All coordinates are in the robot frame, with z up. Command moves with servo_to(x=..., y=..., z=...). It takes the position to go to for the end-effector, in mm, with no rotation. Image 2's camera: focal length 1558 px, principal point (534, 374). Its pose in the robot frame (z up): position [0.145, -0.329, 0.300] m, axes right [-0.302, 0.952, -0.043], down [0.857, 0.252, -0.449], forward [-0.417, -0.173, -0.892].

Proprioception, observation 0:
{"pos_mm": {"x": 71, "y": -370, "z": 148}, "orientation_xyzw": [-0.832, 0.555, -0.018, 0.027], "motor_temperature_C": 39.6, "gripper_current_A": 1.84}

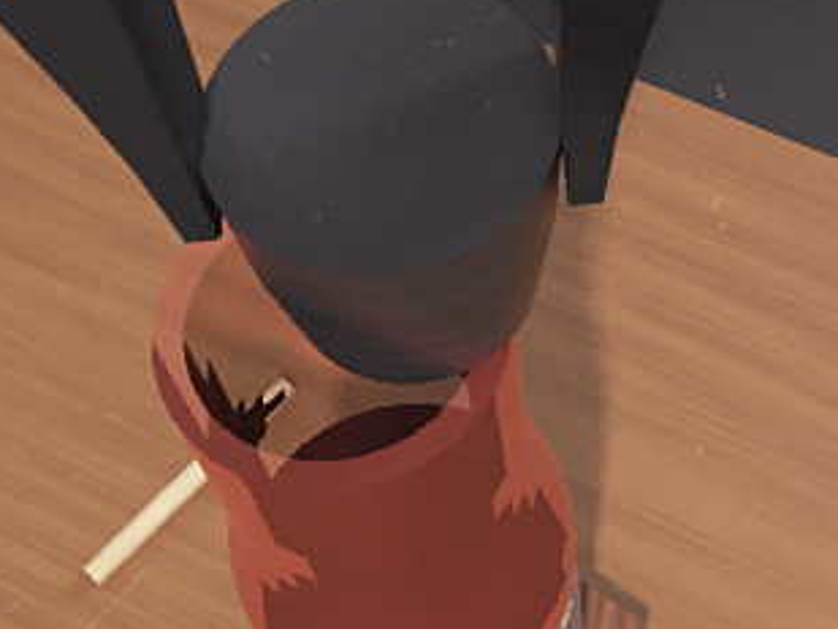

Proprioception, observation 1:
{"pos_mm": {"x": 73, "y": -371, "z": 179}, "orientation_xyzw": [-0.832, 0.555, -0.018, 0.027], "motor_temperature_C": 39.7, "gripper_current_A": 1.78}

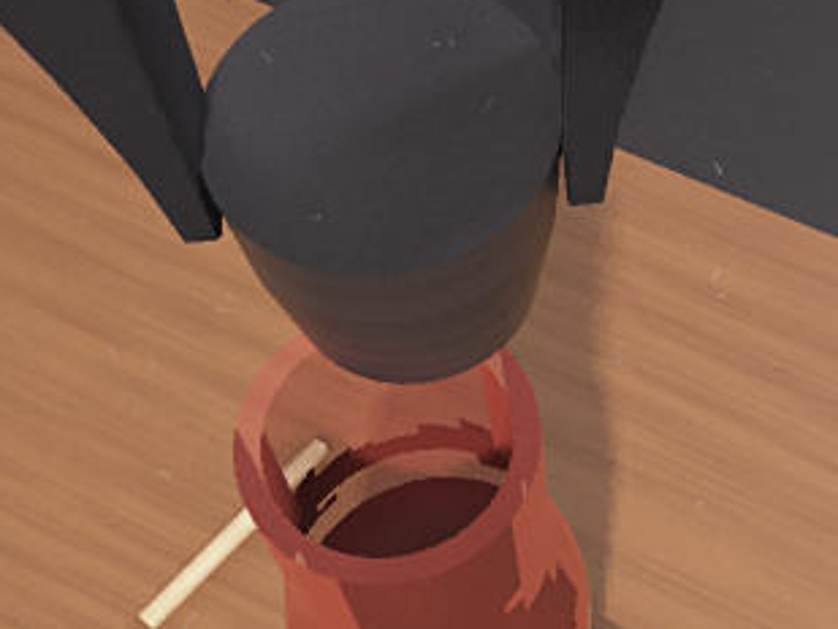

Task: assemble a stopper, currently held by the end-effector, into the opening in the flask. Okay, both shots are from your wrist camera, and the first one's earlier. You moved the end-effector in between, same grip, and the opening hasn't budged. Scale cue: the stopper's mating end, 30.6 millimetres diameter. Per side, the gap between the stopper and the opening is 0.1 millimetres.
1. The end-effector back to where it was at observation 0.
servo_to(x=71, y=-370, z=148)
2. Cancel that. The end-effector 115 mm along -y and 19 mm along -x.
servo_to(x=54, y=-486, z=179)
